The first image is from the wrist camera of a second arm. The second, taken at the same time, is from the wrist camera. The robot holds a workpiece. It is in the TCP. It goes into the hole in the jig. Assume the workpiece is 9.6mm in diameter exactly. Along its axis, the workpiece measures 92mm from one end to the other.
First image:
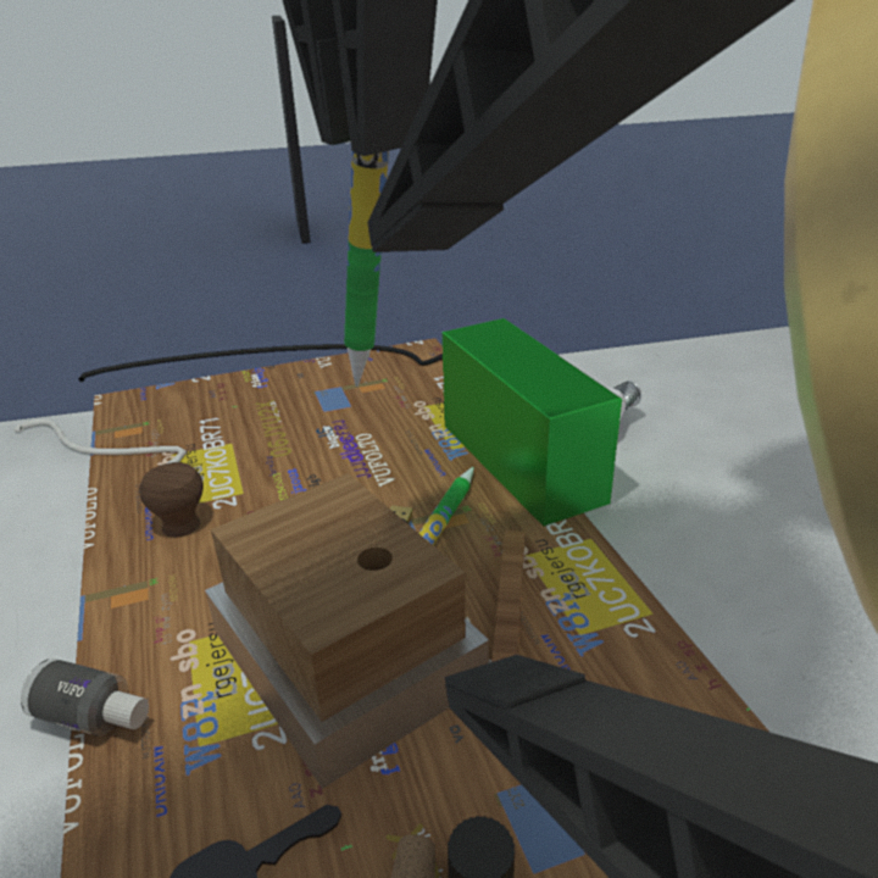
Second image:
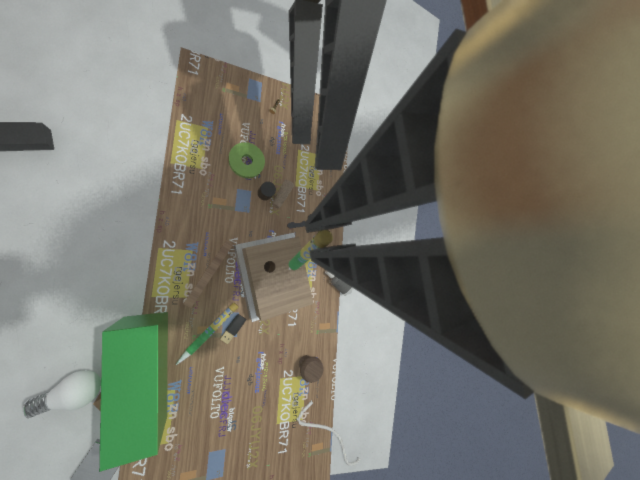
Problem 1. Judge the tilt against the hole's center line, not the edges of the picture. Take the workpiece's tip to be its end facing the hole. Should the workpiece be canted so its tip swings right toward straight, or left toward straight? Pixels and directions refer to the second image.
Left
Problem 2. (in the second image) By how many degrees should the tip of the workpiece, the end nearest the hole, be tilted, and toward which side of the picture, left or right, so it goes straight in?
3° to the left
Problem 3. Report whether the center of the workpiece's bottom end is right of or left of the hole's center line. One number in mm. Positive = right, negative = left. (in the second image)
1
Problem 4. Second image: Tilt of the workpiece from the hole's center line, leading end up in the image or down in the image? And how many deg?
Down, 14°
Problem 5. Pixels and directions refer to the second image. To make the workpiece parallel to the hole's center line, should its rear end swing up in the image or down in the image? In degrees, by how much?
Down, 14°
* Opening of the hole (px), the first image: (374, 558)
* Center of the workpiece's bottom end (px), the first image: (356, 385)
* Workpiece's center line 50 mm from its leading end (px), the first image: (364, 252)
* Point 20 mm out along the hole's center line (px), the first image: (371, 517)
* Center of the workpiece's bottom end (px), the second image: (289, 269)
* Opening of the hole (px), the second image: (269, 266)
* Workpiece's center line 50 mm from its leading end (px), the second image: (305, 254)
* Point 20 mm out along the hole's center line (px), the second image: (273, 267)
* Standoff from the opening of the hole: 75 mm
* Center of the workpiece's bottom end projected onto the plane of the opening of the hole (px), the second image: (270, 266)
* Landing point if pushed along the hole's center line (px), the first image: (372, 559)
